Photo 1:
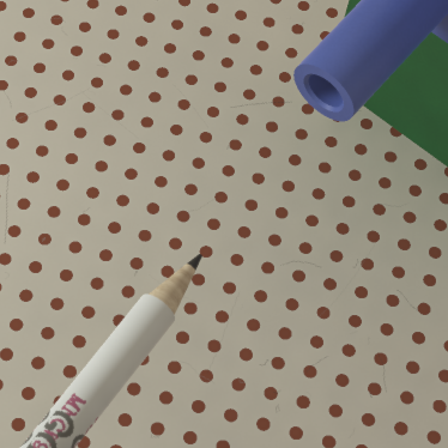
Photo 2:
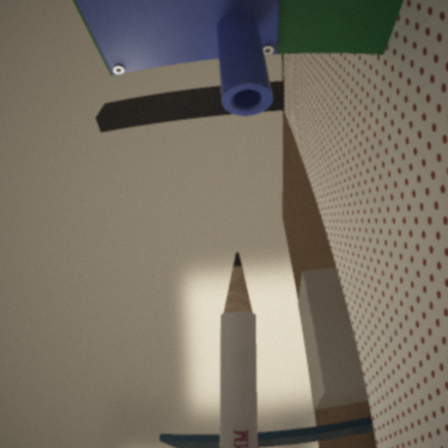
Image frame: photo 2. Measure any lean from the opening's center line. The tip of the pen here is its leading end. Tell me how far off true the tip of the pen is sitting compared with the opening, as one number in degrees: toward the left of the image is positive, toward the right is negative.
-3°
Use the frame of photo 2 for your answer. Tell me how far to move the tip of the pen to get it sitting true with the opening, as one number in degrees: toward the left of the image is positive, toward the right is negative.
3°
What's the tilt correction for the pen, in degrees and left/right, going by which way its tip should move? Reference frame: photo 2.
3° left
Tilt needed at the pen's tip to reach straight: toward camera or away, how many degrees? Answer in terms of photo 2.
Toward, 5°
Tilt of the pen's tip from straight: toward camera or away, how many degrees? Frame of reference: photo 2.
Away, 5°
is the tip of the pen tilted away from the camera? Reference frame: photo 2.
yes
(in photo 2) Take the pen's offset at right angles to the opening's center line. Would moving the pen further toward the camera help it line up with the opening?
No
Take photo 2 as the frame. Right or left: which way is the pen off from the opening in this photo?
It's off to the left.
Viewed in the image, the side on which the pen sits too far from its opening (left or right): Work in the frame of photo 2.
Left
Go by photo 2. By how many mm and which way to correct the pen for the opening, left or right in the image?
8.2 mm right
